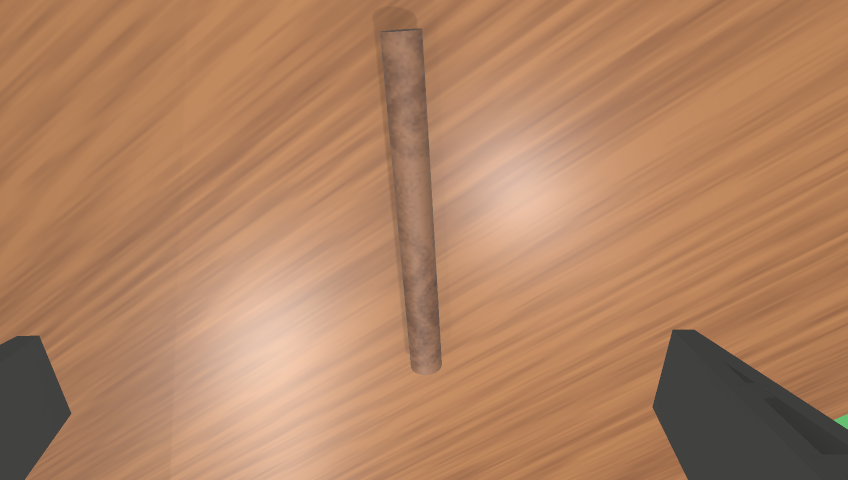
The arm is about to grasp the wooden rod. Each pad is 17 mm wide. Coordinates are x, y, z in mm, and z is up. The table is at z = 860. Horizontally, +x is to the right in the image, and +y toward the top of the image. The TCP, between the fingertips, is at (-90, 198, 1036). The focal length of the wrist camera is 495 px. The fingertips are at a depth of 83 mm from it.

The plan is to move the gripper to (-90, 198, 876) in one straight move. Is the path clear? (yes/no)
yes

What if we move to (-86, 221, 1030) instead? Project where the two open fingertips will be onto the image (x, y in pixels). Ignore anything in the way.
(61, 230) and (698, 226)

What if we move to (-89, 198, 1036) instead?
(61, 376) and (667, 370)

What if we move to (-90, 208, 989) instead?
(169, 213) and (585, 210)
